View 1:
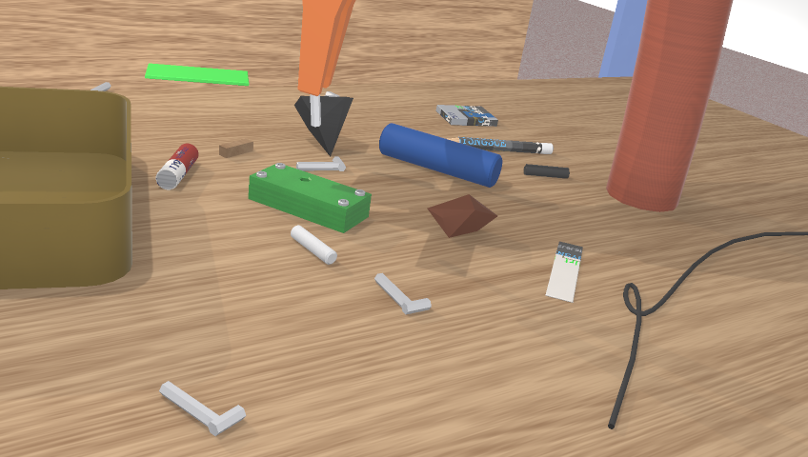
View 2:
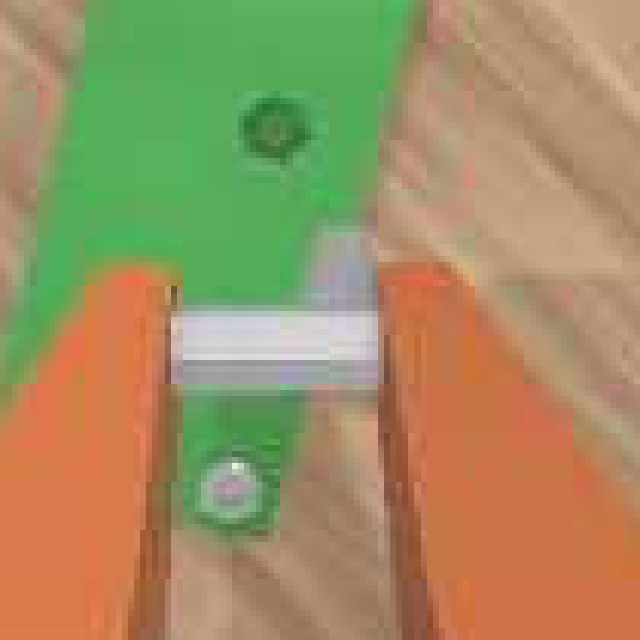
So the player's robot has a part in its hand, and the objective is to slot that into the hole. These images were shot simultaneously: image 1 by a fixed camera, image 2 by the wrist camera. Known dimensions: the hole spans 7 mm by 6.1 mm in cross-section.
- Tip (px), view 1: (316, 125)
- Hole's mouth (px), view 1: (305, 179)
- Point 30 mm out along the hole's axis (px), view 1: (309, 135)
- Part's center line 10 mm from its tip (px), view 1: (315, 110)
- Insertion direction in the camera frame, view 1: [-0.14, 0.89, 0.43]
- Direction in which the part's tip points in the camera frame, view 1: [-0.02, 0.88, 0.48]
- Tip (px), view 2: (342, 259)
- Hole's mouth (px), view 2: (275, 133)
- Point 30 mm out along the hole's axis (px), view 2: (285, 212)
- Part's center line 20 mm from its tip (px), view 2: (338, 309)
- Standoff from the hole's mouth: 0.0357 m
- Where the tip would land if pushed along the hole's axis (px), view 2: (320, 157)
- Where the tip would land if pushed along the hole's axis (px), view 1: (311, 177)

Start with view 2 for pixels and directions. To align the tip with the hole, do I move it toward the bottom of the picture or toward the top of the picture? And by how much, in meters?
0.0026 m up

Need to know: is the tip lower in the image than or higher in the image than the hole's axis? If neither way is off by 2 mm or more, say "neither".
Lower

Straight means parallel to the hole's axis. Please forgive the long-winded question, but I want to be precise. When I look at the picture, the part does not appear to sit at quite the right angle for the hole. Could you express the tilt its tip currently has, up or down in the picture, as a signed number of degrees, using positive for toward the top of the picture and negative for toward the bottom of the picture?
-6°

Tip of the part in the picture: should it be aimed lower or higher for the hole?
higher

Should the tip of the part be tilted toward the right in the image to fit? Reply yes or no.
no

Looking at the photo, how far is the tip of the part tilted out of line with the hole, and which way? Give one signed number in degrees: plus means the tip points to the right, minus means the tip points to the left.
5°

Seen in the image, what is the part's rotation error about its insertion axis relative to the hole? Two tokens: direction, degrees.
anticlockwise 16

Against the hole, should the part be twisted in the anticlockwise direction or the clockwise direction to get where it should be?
clockwise

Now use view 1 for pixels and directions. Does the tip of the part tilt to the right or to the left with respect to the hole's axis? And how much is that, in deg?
7° right

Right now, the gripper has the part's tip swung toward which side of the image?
Right
